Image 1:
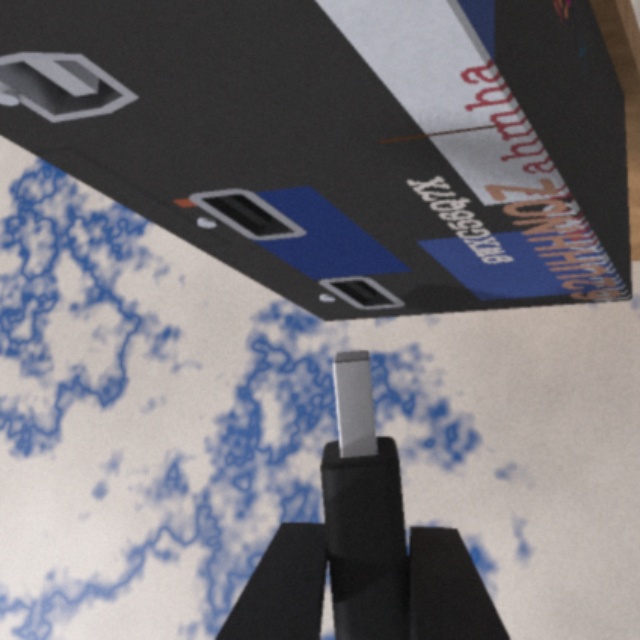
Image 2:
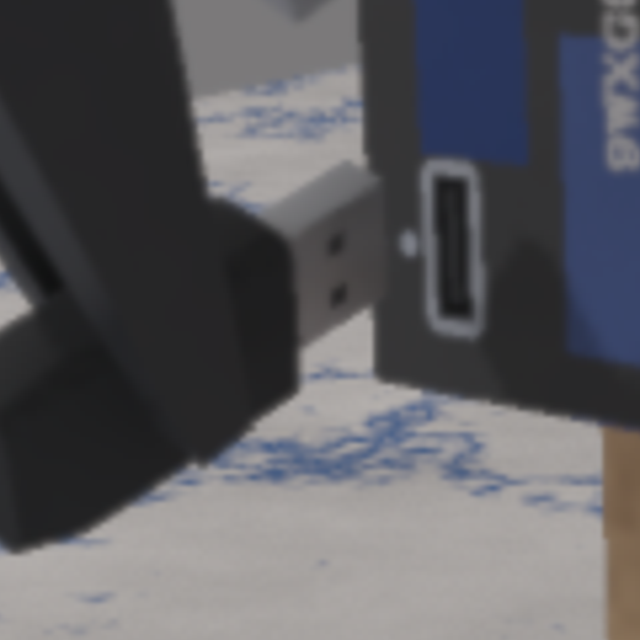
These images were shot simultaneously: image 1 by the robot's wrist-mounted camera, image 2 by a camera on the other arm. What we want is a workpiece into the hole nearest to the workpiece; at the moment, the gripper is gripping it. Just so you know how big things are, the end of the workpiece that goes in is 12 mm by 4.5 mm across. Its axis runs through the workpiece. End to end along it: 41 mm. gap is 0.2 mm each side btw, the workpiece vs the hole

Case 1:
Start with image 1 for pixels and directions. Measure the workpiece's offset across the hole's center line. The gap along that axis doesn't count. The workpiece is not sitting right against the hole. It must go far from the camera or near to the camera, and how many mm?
Far from the camera, by 3 mm.
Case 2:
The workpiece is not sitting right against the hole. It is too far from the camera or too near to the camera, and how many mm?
Too near to the camera, by 3 mm.
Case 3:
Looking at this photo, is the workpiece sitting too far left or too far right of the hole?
It's sitting too far left.
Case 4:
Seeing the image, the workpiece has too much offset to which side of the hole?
The left
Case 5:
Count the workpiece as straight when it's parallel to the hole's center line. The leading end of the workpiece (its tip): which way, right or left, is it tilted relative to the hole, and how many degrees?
Left, 7°
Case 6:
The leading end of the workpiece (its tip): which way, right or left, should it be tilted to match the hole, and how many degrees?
Right, 7°
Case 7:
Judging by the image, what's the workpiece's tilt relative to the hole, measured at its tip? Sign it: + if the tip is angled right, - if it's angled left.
-7°
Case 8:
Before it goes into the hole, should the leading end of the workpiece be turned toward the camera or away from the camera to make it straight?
away
